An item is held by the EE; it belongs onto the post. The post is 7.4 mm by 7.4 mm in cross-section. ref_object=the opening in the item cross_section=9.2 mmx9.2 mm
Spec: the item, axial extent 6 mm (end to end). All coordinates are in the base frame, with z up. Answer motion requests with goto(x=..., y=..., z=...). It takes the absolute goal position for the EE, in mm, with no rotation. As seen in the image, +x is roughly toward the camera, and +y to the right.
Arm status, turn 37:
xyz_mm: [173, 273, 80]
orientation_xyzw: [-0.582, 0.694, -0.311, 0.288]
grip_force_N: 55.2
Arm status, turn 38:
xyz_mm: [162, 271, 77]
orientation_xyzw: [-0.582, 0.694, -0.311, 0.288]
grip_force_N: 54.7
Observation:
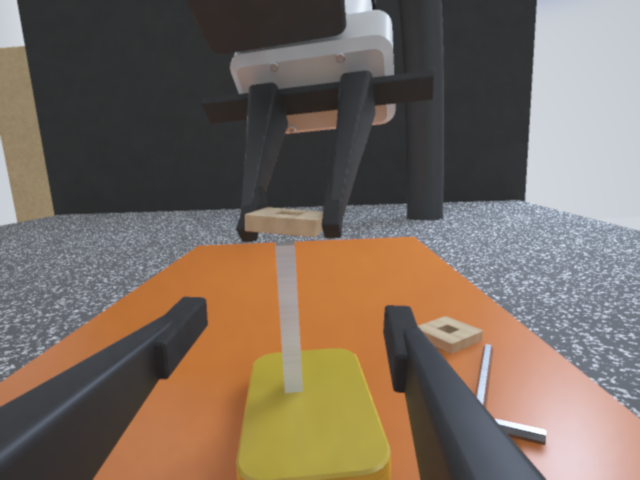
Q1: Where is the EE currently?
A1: [162, 271, 77]
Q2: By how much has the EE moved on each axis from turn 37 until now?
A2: [-11, -2, -3]
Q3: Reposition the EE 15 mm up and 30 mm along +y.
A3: goto(x=162, y=301, z=92)
